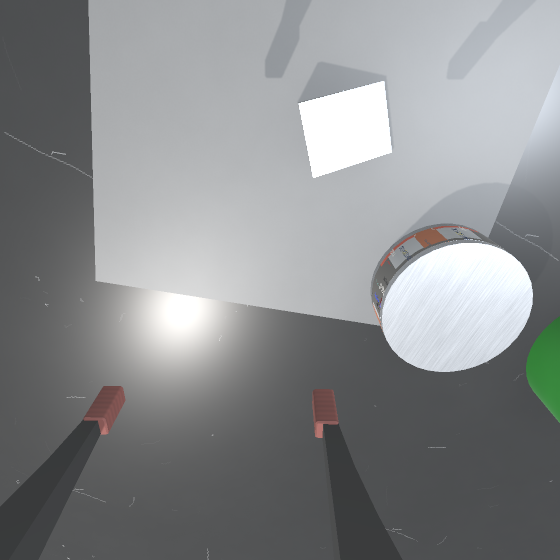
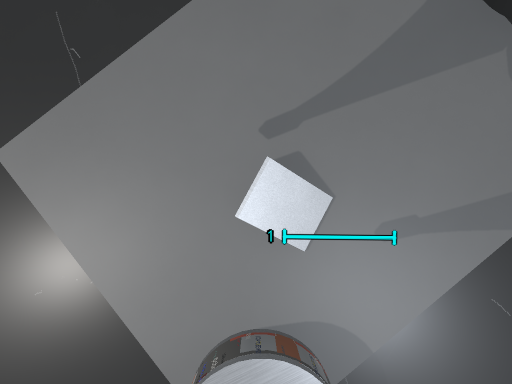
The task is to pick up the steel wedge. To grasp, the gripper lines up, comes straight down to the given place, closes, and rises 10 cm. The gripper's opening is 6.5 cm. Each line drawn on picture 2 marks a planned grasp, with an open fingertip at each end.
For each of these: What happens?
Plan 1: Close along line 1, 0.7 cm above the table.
A finger hits the steel wedge on the way in.
